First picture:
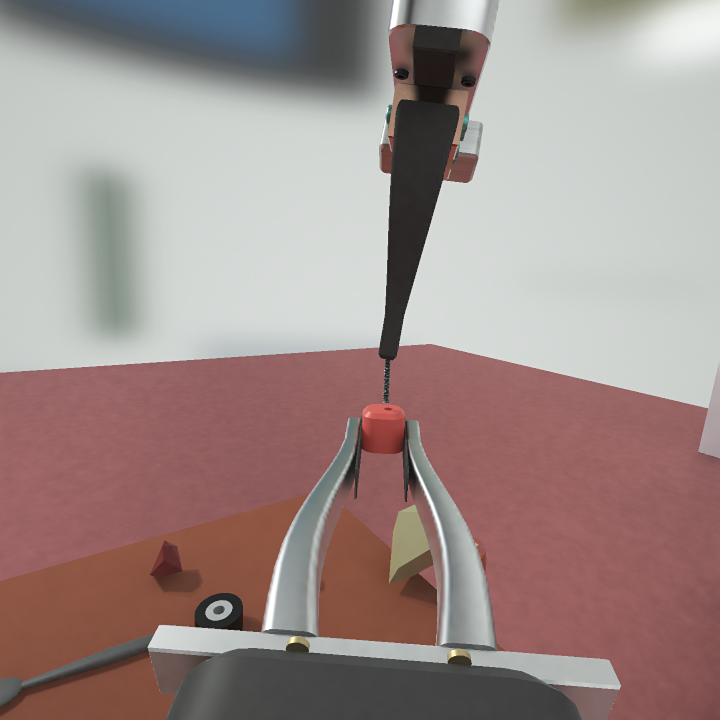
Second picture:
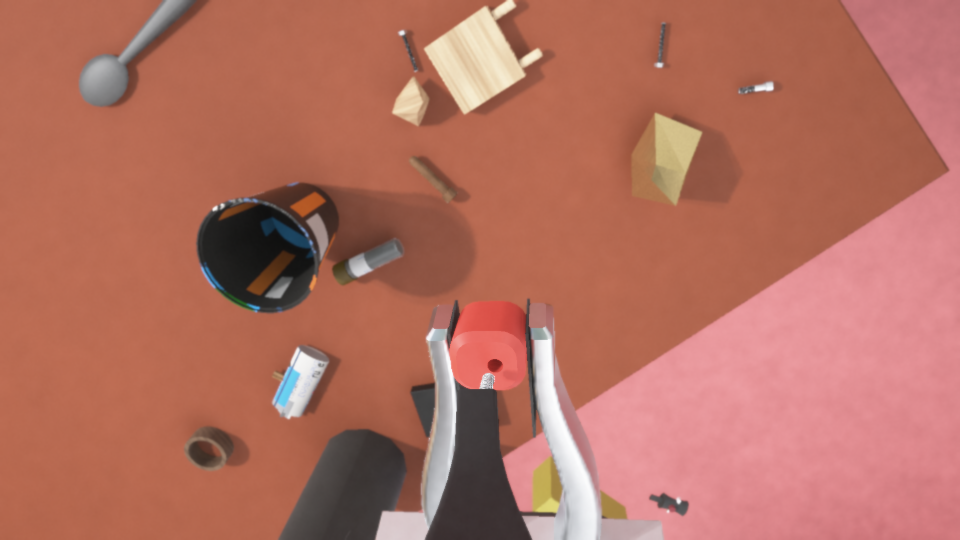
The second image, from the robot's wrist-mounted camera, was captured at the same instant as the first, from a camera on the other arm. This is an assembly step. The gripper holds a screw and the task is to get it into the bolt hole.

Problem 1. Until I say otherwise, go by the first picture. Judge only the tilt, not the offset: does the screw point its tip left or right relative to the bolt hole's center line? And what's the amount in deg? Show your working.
Tip at [385, 403]
10 mm back along its center line: [386, 380]
If it were straight, that would be at [386, 380]
The difference has a component of 0.2 px right
At about 2.34 px/mm, that's 0.2 / 2.34 = 0.1 mm
Its tail end leans asin(0.1 / 10) = 1° that way, so its tip points left
Final answer: Left, 1°

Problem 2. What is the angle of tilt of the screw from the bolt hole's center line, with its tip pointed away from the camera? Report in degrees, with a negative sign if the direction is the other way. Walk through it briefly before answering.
If it were straight, the screw would be seen about 73° from end-on
It's seen about 83° from end-on
Its tail end leans 83 - 73 = 10° away from the camera, so its tip points towards the camera
Final answer: -10

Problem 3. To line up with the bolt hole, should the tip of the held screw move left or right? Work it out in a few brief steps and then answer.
Tip at [385, 403], bolt hole at [388, 409]
Gap along the axis ≈ 3.0 mm
Pushed straight in, it lands at [385, 409]
Its miss has a component of 3.1 px left
Scale that way ≈ 2.31 px/mm
Offset = 3.1 / 2.31 = 1.3 mm
Final answer: Right

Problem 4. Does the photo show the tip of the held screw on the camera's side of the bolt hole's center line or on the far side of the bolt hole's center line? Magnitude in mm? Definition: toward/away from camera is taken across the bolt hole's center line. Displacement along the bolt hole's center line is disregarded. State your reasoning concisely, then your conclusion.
The first picture: tip at [385, 403], bolt hole at [388, 409]
The second picture: tip at [488, 378], bolt hole at [495, 365]
Let g be the gap along the axis, d the offset away from the first picture's camera, and s the offset to the right in the first picture
s ≈ -1.4 mm
In the first picture it looks 2.4 mm out along the axis: 0.95 g + 0.31 d = 2.4
In the second picture it looks 3.1 mm out along the axis: 0.56 g - 0.81 d - 0.16 s = 3.1
Solving: g = 3.0 mm, d = -1.5 mm
Final answer: Camera's side, 1.5 mm
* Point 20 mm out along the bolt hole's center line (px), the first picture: [390, 364]
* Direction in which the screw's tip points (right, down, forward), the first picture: [-0.05, 1.00, 0.01]
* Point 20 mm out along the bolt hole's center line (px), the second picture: [486, 419]
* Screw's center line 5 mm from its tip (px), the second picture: [486, 387]
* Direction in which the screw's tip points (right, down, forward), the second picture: [0.12, -0.23, 0.97]
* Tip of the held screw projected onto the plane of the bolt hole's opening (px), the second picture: [489, 371]

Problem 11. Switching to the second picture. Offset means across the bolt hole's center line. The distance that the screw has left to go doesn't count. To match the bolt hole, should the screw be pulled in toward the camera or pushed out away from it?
Pulled in

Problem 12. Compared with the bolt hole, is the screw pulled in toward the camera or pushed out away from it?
Pushed out
